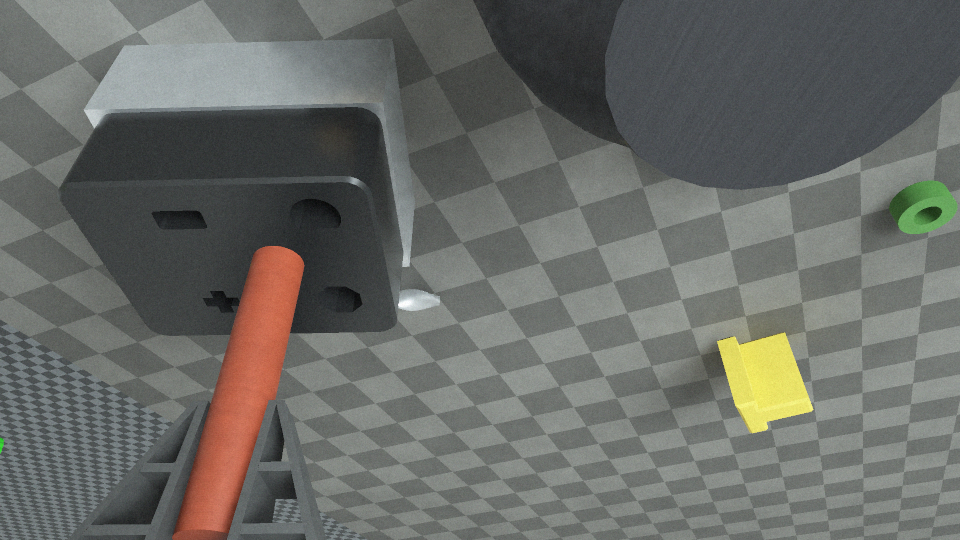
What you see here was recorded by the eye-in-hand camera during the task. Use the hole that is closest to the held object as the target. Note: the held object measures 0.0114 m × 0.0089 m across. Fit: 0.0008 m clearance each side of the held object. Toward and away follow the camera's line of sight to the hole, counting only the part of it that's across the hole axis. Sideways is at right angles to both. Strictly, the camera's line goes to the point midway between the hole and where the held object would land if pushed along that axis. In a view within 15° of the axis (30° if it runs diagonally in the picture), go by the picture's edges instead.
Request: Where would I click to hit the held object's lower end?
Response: (278, 262)
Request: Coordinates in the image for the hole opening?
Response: (315, 217)
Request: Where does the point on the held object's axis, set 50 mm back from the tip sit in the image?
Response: (224, 476)
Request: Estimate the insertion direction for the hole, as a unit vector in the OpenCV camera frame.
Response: [0.00, -0.76, 0.65]
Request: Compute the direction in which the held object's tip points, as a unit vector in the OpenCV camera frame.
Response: [0.00, -0.76, 0.65]
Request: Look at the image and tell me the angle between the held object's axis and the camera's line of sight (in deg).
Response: 51°
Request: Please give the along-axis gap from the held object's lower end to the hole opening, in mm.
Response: 22.2 mm
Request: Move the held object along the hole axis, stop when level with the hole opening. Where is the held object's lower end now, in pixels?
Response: (295, 195)
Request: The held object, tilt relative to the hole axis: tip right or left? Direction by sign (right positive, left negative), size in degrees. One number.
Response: 0
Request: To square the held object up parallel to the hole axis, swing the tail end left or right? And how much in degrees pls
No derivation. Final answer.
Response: 0°
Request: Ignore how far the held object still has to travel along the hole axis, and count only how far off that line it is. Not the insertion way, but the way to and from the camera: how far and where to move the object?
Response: 6.0 mm farther from the camera
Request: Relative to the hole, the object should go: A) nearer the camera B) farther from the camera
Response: B
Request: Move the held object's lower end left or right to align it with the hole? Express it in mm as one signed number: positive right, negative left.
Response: 5.9
